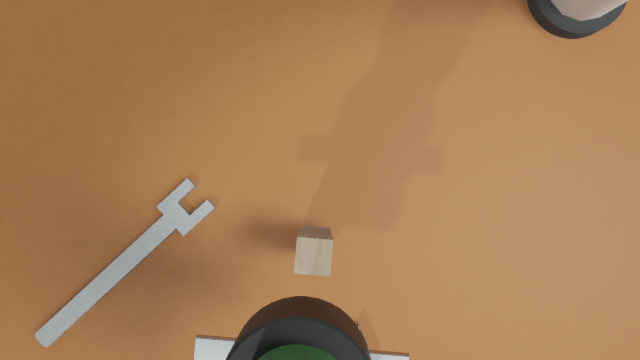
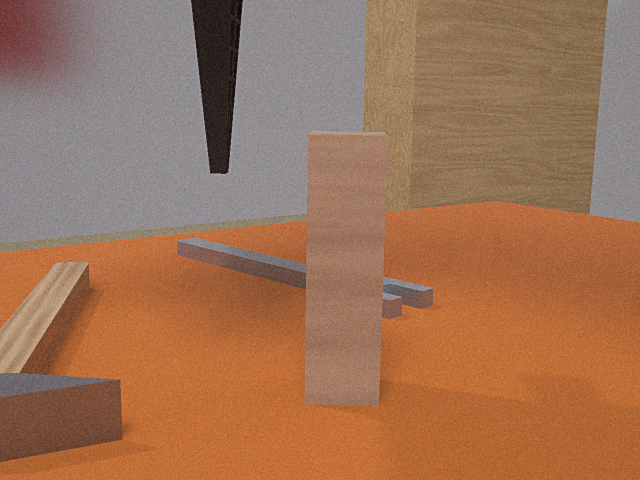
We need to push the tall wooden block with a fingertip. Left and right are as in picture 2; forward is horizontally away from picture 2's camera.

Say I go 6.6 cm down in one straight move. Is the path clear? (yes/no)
yes
